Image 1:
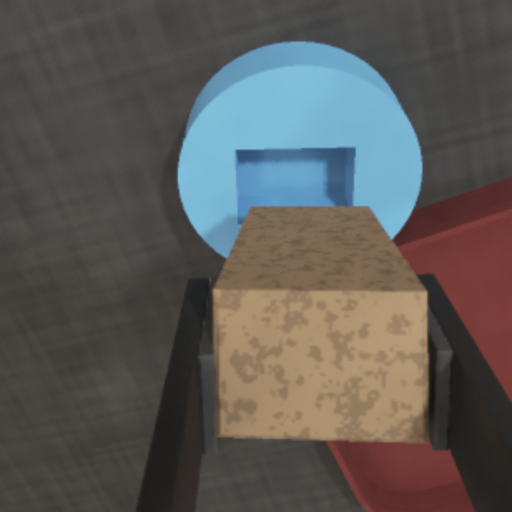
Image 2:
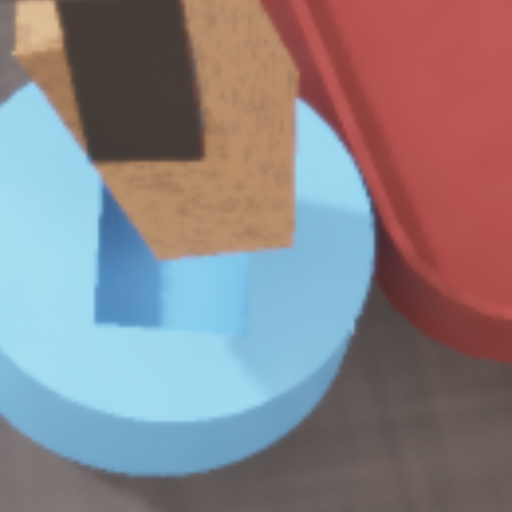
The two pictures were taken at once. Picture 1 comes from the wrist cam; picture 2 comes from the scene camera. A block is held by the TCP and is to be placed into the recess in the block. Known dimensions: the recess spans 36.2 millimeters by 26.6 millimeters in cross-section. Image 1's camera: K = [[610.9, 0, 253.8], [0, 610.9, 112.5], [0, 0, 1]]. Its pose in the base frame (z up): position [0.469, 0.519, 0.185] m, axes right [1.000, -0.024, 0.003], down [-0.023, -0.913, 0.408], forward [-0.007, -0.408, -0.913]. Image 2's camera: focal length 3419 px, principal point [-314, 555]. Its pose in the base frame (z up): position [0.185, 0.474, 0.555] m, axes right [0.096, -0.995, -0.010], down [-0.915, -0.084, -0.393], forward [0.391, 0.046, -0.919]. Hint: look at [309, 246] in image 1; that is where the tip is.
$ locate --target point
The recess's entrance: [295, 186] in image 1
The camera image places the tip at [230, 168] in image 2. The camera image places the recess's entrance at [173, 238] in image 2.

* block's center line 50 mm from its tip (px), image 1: [314, 306]
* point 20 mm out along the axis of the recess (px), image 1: [299, 224]
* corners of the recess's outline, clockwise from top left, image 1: [234, 149], [355, 147], [352, 221], [237, 224]
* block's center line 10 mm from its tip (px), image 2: [214, 143]
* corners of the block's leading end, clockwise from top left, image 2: [173, 95], [294, 80], [289, 245], [166, 257]
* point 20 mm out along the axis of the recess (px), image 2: [188, 182]
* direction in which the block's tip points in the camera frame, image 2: [0.40, 0.34, 0.85]
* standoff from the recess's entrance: 21 mm
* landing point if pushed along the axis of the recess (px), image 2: [214, 227]
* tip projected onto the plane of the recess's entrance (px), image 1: [304, 205]

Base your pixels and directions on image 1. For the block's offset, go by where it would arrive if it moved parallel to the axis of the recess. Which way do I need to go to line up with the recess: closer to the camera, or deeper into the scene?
Closer to the camera.

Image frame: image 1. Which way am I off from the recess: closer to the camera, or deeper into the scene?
Deeper into the scene.

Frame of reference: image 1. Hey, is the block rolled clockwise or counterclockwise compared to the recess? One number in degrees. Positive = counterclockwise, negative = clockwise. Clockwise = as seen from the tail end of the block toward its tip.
0

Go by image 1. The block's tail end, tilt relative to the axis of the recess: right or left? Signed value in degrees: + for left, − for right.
1

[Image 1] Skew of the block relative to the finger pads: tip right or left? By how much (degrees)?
right, 4°

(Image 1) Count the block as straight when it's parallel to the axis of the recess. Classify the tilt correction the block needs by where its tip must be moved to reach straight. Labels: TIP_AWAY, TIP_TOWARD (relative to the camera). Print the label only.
TIP_TOWARD

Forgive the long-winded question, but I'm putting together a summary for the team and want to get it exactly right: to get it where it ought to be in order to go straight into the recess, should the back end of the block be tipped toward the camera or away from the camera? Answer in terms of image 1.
Away
